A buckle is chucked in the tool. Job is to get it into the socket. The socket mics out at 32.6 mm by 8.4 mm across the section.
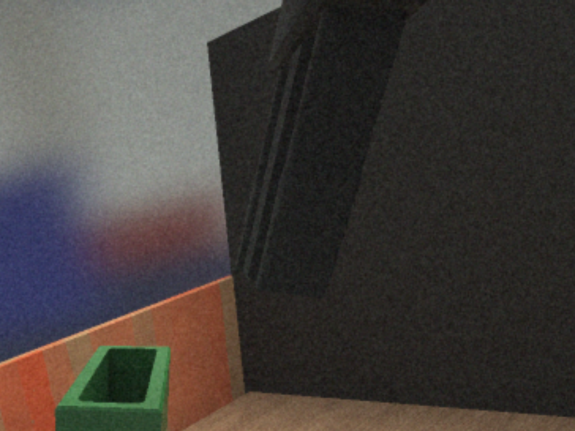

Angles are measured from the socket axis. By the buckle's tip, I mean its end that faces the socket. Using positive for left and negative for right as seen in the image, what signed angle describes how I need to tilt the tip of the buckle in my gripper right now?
-7.8°
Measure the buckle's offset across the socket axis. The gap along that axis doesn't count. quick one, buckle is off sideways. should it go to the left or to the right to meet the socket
to the left
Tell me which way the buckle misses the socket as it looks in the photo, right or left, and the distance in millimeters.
Right, 20.3 millimeters
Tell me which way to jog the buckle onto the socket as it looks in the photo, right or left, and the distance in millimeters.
Left, 20.3 millimeters
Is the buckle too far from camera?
Yes
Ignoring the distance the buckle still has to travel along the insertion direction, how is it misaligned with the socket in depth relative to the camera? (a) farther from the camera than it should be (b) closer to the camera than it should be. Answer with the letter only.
a
